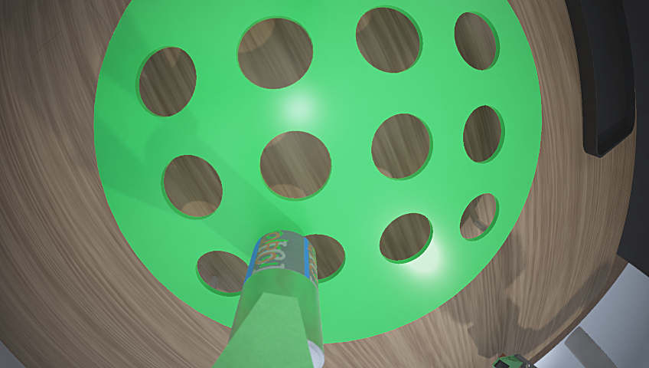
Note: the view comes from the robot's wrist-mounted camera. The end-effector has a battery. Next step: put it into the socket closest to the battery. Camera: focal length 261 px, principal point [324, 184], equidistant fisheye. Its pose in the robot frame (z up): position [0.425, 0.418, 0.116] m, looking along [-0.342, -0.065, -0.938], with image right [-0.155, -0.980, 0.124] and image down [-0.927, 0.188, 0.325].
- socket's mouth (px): [315, 260]
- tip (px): [284, 257]
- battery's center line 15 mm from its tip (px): [281, 280]
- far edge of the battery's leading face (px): [287, 281]
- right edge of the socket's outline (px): [345, 257]
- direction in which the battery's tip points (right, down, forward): [-0.07, -0.32, 0.94]

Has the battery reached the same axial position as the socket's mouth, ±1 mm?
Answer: no
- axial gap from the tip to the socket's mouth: 4 mm
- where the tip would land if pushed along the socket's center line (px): [284, 251]

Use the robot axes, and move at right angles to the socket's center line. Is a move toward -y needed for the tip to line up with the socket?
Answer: yes

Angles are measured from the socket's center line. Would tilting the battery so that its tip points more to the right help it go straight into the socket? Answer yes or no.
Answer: no

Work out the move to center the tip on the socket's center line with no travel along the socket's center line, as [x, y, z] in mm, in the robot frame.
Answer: [-7.9, -11.9, 0.0]

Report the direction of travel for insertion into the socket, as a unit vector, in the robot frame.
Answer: [0.00, 0.00, -1.00]

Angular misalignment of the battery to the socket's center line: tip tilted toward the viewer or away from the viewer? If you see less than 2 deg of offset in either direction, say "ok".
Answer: ok

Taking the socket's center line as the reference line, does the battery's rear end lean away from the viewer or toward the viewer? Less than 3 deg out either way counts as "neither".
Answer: neither

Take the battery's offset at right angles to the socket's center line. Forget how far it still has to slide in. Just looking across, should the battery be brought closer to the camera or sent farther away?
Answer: farther away

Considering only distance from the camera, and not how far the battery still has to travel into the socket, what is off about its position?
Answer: It is too close to the camera

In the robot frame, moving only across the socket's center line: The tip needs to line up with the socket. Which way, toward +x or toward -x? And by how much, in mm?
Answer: 8 mm -x

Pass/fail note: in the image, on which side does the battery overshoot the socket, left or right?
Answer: Left

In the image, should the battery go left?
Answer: No
